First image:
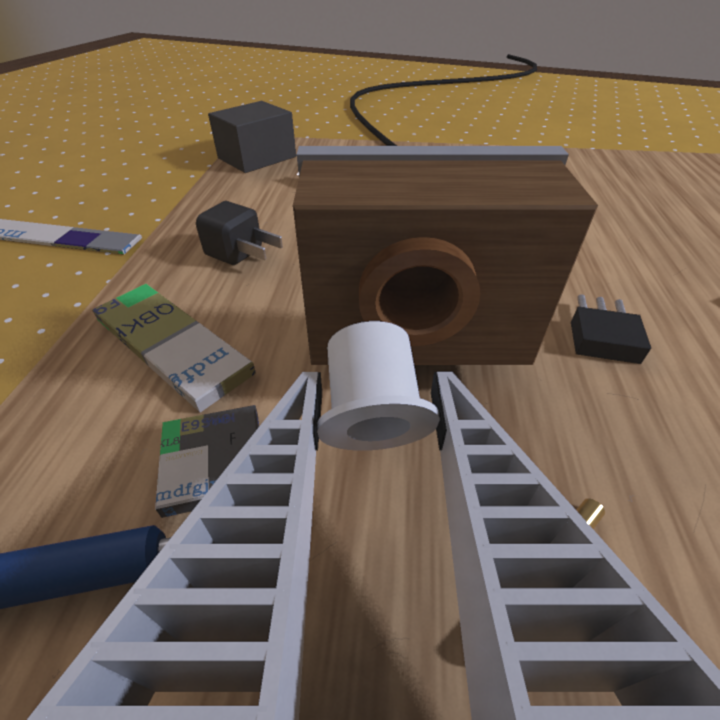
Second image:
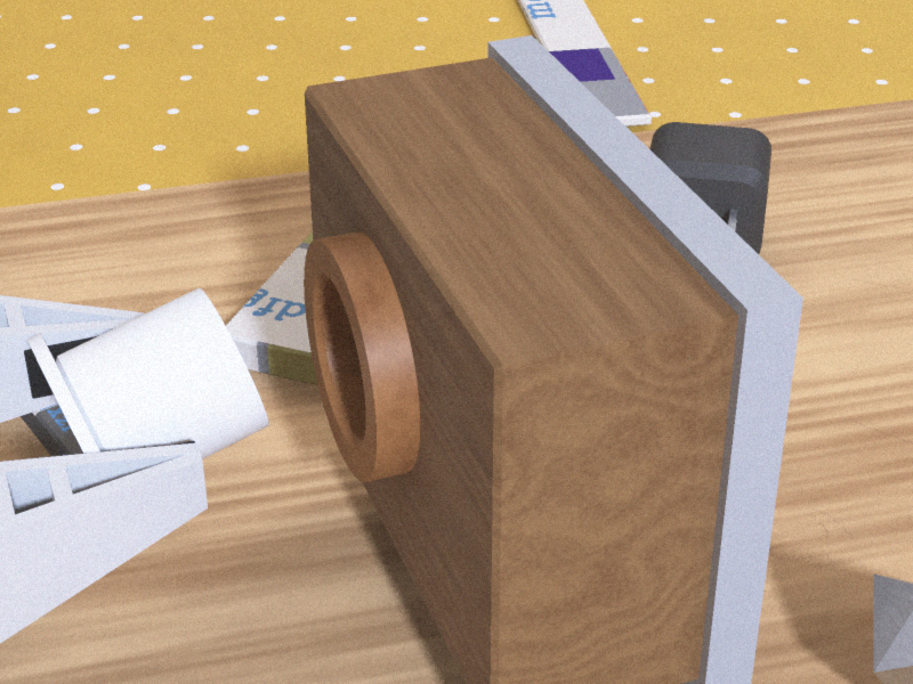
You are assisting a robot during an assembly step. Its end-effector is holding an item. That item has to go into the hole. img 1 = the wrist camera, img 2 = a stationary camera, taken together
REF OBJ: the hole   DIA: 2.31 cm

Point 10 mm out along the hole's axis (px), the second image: x=269, y=375
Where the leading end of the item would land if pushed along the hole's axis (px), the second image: x=311, y=341
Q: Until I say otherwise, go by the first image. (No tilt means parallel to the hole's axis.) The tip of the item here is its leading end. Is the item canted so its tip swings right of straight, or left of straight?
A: Left
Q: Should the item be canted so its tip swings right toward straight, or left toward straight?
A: Right
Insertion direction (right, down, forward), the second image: [0.94, -0.20, 0.29]
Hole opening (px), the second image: x=338, y=361
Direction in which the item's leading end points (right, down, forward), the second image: [0.87, -0.44, 0.21]
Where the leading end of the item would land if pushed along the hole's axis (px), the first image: x=367, y=318
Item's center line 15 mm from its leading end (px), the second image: x=140, y=403
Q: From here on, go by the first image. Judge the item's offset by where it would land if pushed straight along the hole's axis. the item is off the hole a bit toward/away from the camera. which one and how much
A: away, 4.0 mm
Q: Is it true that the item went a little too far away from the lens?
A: Yes
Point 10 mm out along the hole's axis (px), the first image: x=422, y=324
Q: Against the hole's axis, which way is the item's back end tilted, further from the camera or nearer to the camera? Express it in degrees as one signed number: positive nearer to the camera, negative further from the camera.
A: -15
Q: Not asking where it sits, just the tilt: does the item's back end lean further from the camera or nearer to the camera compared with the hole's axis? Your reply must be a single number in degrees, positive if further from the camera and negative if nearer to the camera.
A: 15
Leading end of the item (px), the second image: x=233, y=357
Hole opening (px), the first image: x=419, y=302
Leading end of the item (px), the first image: x=368, y=345
